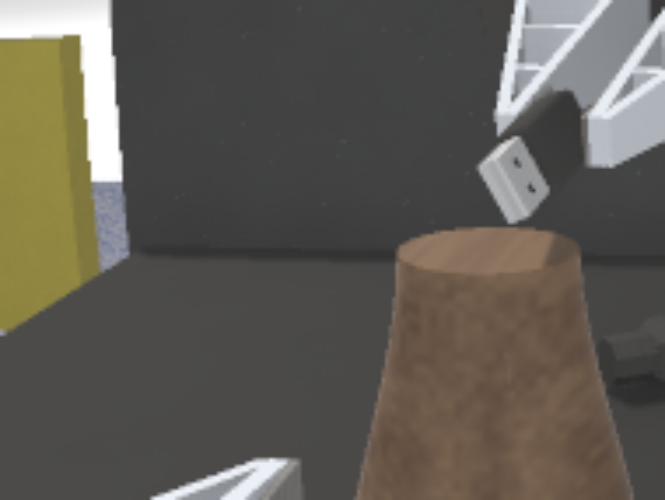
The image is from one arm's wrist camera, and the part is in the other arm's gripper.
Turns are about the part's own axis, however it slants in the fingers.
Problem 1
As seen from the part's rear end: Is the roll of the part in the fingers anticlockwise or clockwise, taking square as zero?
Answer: clockwise
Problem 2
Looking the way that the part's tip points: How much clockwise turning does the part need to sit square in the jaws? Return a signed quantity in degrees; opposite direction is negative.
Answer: -26
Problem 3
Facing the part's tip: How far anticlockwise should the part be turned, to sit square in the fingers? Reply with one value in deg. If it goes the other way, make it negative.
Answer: -26
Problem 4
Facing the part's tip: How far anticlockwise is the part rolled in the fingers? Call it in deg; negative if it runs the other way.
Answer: 26
